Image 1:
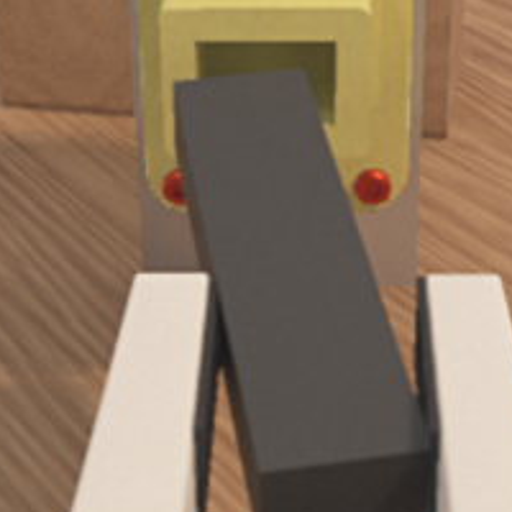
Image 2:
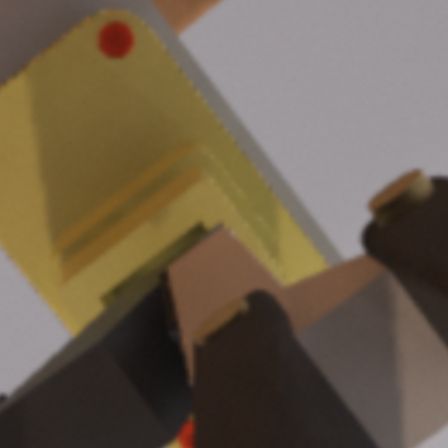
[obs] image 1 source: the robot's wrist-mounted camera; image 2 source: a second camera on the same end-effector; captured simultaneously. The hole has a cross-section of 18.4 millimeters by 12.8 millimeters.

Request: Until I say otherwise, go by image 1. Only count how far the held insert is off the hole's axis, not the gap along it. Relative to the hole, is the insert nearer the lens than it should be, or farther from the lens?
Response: Farther
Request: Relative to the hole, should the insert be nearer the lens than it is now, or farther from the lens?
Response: Nearer
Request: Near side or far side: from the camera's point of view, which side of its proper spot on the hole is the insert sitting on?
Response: Far side
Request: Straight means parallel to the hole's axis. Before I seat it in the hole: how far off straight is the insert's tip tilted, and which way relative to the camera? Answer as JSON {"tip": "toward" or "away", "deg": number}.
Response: {"tip": "toward", "deg": 8.2}
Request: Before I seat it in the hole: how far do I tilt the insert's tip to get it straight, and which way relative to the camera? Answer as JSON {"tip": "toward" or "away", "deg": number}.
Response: {"tip": "away", "deg": 8.2}
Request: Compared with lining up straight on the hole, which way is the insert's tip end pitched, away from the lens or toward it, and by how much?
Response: Toward the lens, 8.2°
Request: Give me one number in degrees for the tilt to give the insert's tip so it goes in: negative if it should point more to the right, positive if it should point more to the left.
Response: -11.8°
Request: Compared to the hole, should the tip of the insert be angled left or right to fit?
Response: Right.
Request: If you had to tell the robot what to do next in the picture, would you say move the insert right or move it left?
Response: I'd say move it right.
